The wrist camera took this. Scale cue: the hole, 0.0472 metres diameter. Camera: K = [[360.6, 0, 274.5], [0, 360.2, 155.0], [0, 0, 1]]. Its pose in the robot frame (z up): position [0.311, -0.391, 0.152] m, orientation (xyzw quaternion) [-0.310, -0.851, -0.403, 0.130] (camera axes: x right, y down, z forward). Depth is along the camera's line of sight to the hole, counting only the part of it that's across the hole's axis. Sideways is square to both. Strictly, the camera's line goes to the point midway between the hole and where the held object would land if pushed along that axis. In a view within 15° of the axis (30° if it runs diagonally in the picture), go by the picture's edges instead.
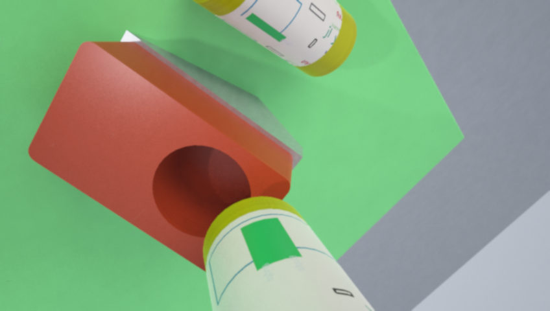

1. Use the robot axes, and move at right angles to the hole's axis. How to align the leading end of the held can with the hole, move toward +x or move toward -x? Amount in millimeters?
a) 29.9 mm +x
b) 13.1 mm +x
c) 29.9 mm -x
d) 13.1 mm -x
b
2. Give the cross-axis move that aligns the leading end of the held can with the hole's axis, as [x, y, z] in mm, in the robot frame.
[13.1, -19.8, -20.0]
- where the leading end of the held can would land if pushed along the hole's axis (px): (260, 221)
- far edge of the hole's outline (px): (185, 233)
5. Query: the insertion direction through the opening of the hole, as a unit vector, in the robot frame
[-0.22, 0.62, -0.76]
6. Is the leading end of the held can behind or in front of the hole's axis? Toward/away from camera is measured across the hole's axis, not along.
behind
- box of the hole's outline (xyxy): [152, 145, 250, 237]
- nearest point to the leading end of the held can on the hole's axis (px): (188, 212)
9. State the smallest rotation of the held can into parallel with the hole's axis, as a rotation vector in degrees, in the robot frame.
[13, 14, 8]
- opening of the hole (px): (201, 193)
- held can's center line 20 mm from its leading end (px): (268, 270)
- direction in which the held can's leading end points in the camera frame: [-0.28, -0.29, 0.91]
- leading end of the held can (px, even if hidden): (255, 242)
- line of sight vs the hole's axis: 28°
